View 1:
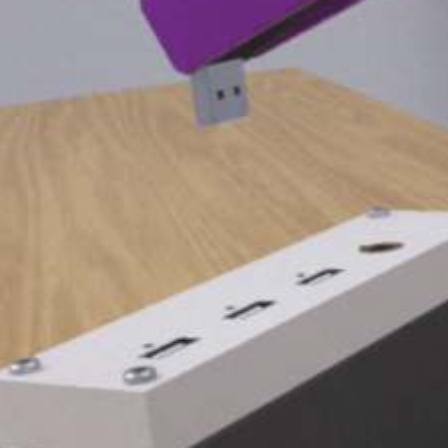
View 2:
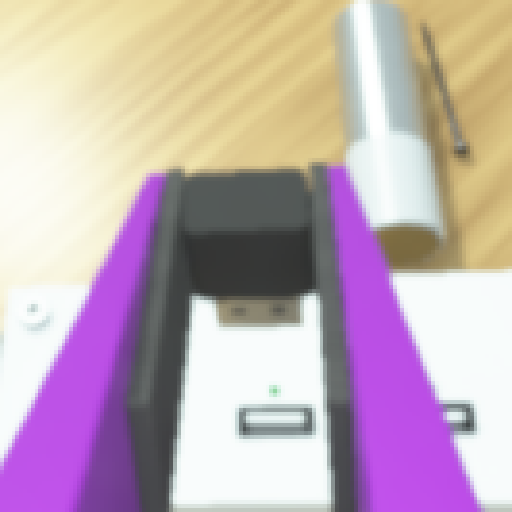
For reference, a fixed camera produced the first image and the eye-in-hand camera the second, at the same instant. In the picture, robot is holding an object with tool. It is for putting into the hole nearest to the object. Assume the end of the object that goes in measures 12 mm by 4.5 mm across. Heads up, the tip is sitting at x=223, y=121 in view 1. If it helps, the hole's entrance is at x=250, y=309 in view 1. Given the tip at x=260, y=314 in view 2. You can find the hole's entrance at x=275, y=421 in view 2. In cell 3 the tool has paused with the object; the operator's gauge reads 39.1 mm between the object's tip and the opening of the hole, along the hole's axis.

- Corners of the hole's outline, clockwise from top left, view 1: x=222, y=318, x=258, y=301, x=277, y=301, x=241, y=319
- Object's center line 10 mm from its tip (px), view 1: x=216, y=71
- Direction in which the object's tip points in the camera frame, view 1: [0.11, 0.97, 0.21]
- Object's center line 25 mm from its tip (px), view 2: x=247, y=219
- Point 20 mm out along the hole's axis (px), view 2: x=268, y=371
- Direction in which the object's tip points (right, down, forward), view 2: [0.14, 0.64, 0.76]
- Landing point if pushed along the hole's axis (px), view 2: x=275, y=421
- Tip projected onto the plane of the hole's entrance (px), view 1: x=250, y=309
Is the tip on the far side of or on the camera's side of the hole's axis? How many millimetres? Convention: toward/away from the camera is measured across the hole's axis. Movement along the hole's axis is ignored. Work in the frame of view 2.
0.0 mm
